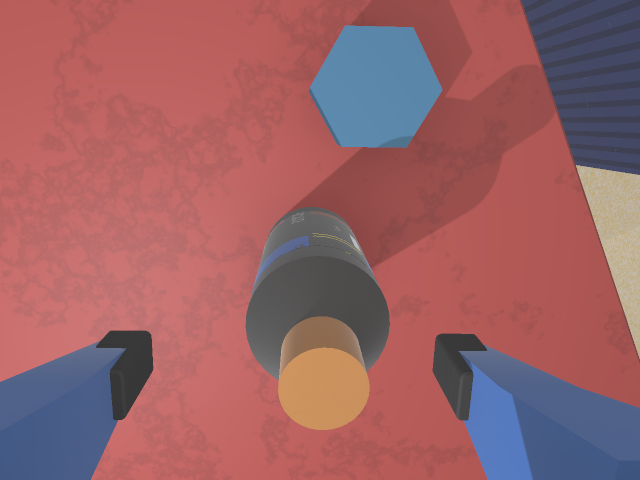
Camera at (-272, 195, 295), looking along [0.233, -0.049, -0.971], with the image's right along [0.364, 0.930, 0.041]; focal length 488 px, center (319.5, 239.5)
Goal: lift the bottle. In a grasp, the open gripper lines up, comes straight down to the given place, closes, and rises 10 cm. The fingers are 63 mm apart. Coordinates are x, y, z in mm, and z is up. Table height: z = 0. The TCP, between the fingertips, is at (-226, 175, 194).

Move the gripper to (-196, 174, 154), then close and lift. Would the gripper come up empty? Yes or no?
No

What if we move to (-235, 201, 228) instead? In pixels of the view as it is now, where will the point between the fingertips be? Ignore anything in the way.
(429, 341)

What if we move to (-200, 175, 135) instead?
(323, 336)

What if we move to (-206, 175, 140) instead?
(317, 328)
